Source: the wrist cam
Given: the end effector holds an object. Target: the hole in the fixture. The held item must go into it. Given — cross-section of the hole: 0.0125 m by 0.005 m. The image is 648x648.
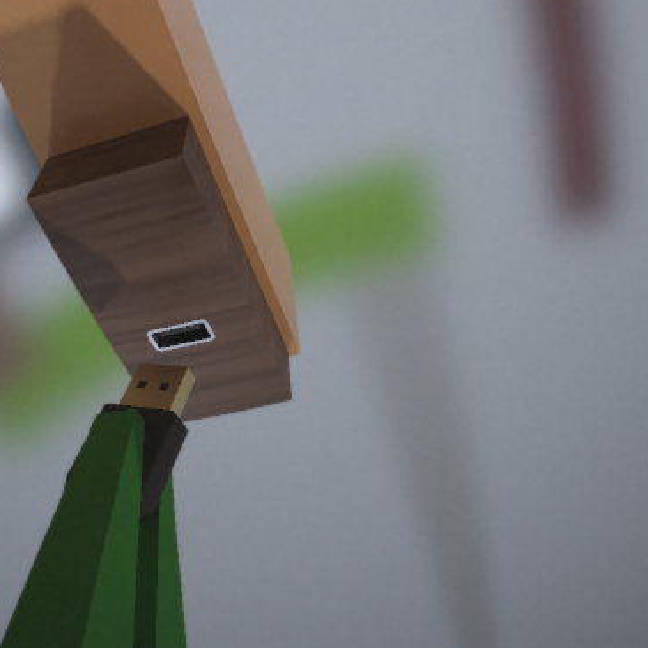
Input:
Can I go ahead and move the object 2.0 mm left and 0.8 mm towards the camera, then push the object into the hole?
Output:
Not yet. That move goes the wrong way. Swing the object's tail end 15° right and 11° towards the camera, pivoting on its tip. Move the object 2.0 mm right and 0.8 mm towards the camera. Then push it straight in.
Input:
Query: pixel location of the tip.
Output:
[167, 370]
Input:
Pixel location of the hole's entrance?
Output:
[180, 335]
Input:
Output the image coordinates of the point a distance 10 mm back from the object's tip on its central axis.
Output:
[149, 408]
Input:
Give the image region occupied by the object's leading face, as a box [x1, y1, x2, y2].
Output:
[138, 362, 196, 378]
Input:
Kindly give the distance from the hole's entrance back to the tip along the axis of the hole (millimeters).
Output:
10.4
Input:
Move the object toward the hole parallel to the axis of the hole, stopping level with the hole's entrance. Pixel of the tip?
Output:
[171, 337]
